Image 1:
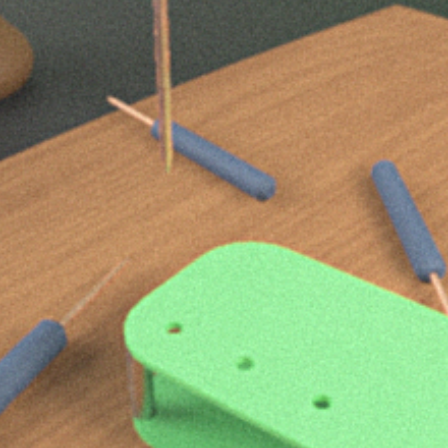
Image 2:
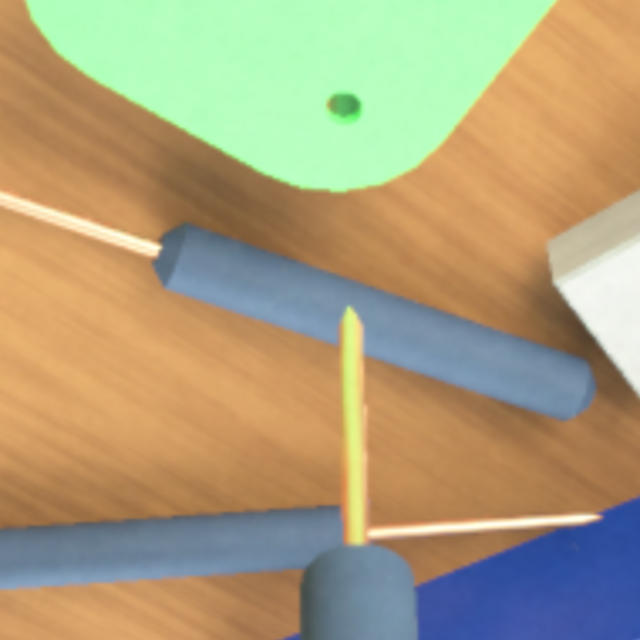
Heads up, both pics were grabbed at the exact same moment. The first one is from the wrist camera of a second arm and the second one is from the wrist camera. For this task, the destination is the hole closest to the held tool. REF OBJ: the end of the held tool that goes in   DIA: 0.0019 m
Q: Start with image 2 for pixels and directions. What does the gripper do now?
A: It's lined up and straight, so guide it straight in.
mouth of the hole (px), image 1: [174, 328]
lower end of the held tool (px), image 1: [166, 172]
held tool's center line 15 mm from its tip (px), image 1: [163, 89]
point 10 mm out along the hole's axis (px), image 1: [172, 285]
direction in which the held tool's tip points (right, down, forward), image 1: [0.00, 0.78, 0.62]
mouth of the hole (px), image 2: [343, 108]
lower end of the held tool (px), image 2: [349, 307]
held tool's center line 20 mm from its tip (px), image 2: [354, 462]
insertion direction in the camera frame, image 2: [-0.04, -0.62, 0.78]
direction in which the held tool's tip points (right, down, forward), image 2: [-0.04, -0.63, 0.78]
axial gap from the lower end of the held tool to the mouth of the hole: 33.2 mm
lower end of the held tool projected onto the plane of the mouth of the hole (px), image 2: [344, 110]
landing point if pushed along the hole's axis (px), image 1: [173, 328]
